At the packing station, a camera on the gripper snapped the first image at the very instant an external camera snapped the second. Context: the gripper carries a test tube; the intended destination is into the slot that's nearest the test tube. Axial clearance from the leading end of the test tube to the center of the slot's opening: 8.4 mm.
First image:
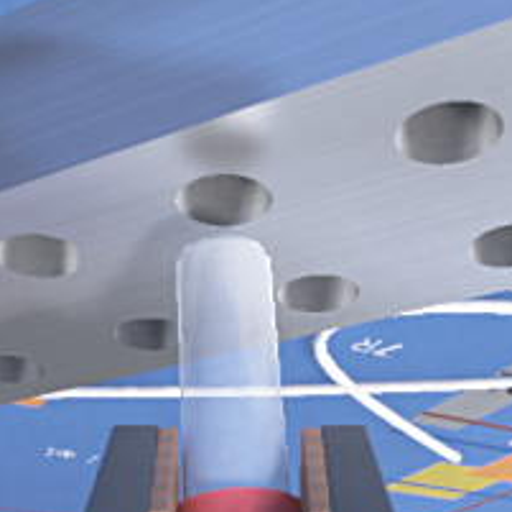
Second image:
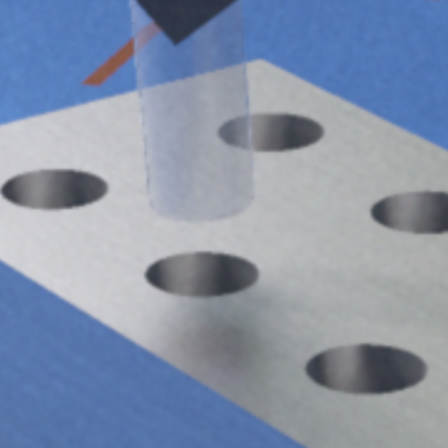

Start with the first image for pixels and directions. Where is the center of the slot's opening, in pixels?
(224, 201)
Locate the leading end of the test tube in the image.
(222, 257)
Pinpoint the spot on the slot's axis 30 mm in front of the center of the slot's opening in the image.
(225, 418)
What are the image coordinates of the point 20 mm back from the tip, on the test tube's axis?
(231, 402)
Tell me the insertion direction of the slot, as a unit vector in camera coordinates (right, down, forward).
[-0.01, -0.87, 0.49]
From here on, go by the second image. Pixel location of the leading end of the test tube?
(202, 205)
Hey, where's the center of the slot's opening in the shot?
(202, 274)
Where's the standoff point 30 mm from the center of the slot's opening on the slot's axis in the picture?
(196, 21)
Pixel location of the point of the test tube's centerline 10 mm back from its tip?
(195, 119)
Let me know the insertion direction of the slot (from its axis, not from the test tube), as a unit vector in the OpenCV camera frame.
[0.07, 0.94, 0.32]
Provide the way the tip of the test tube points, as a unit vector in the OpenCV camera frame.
[0.12, 0.95, 0.27]
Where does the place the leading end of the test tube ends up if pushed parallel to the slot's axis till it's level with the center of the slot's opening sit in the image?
(204, 275)
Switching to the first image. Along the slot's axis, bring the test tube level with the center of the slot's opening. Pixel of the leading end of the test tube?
(222, 202)
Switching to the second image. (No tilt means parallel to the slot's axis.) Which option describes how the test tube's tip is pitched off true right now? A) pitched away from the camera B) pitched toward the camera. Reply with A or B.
B
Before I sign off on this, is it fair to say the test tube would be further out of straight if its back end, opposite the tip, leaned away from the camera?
Yes
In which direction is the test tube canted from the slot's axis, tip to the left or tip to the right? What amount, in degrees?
3 degrees right
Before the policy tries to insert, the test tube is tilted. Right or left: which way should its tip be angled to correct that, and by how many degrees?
Left, 3 degrees
